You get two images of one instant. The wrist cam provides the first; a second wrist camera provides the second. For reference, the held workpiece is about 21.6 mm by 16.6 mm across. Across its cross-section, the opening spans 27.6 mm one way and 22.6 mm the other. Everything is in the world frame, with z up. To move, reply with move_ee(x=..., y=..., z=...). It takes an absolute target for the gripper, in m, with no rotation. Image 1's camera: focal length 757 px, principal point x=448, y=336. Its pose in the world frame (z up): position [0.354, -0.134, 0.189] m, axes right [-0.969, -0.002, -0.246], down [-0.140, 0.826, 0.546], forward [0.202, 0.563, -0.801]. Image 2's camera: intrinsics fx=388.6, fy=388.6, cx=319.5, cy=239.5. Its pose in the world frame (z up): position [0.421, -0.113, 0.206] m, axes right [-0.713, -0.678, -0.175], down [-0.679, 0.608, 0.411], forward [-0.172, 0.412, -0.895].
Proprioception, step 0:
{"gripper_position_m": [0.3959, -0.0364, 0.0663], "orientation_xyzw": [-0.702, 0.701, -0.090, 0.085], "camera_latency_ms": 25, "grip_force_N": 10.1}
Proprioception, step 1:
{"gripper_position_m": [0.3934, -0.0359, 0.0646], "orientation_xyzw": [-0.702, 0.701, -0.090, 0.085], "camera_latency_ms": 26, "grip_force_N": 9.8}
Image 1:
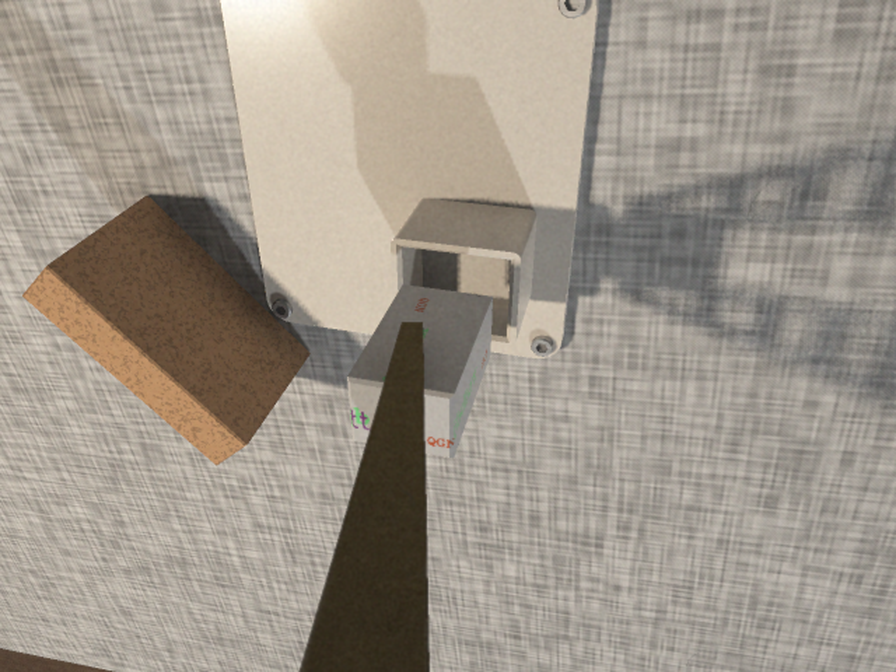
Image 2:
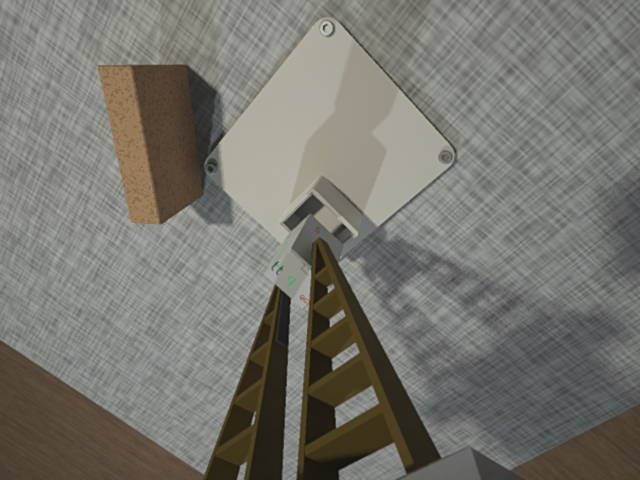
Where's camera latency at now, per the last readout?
26 ms
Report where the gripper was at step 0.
[0.3959, -0.0364, 0.0663]
